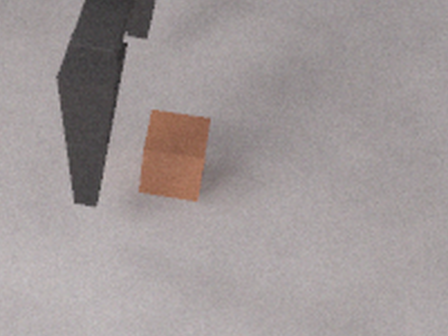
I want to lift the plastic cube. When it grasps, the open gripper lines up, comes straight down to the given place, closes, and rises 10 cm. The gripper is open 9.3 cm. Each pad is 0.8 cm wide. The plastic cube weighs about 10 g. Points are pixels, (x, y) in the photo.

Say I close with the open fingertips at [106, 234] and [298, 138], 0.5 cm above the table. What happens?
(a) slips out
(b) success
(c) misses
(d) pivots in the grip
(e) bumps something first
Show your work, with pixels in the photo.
Way in: clear.
The fingers overlap it by 1.8 cm from their tips.
They meet a corner or a slope.
That's too steep for friction to hold.
Answer: a
